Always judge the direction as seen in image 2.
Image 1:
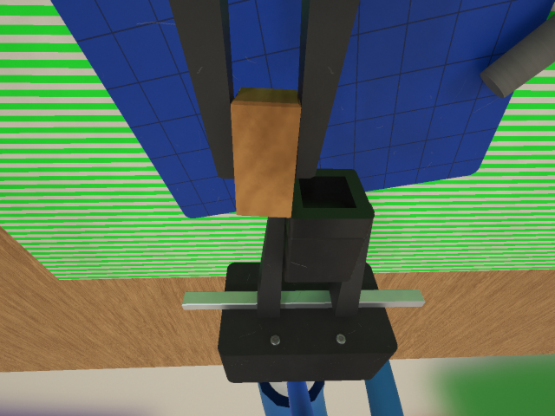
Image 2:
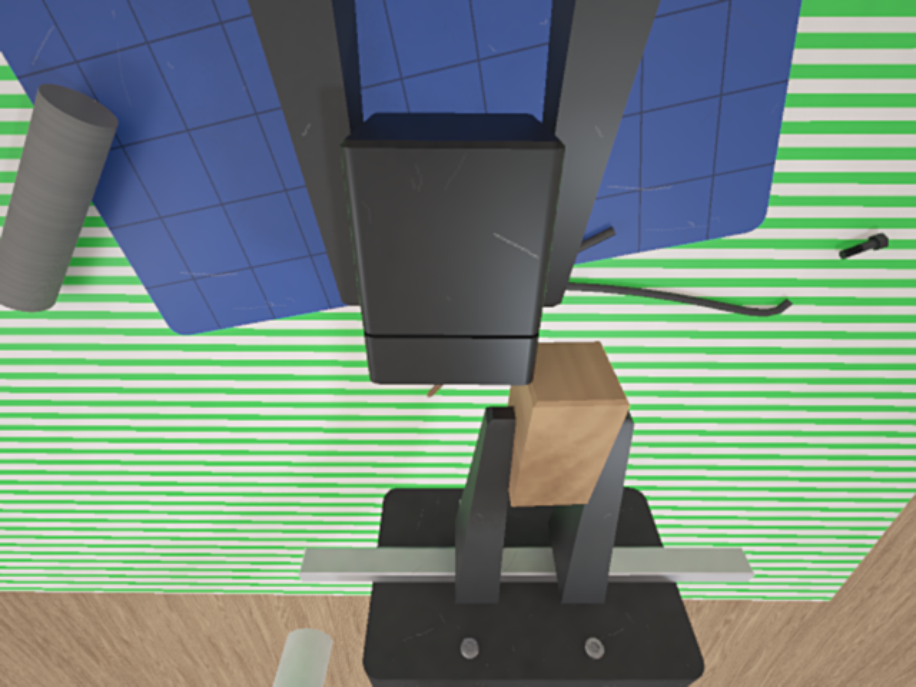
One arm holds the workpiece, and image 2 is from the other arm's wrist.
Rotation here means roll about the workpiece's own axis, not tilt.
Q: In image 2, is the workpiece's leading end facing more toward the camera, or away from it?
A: toward
